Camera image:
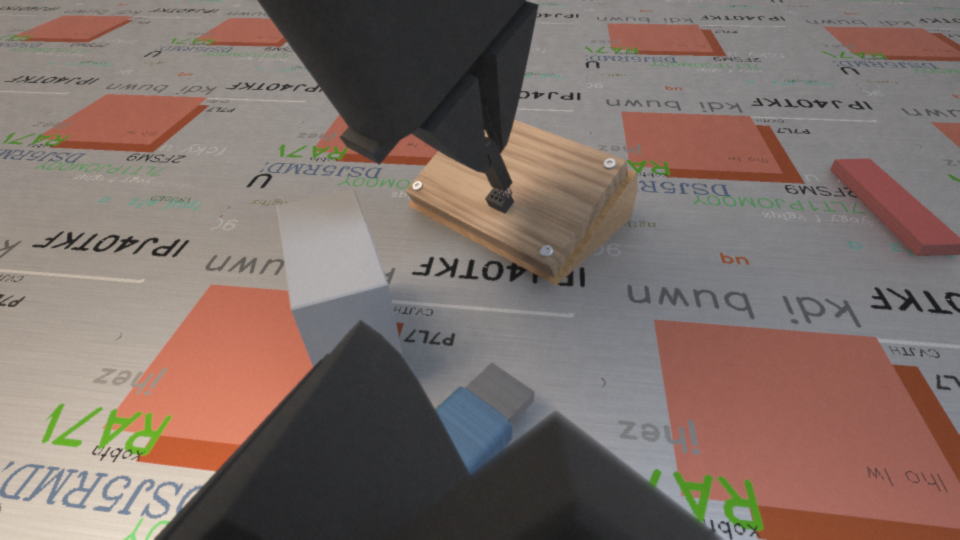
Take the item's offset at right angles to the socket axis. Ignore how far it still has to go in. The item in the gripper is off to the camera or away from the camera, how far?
To the camera, 2.5 mm.

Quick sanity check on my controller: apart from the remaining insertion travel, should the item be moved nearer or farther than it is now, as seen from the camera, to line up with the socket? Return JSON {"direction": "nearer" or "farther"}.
{"direction": "farther"}

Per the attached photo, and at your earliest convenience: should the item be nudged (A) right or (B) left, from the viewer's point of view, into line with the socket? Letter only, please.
B

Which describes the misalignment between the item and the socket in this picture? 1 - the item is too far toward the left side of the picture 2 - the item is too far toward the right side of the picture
2

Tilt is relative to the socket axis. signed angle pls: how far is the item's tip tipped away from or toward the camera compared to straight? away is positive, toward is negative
-10°

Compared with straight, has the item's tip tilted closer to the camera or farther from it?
Closer to the camera.

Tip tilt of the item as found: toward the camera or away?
As found, the tip is tilted 10° toward the camera.
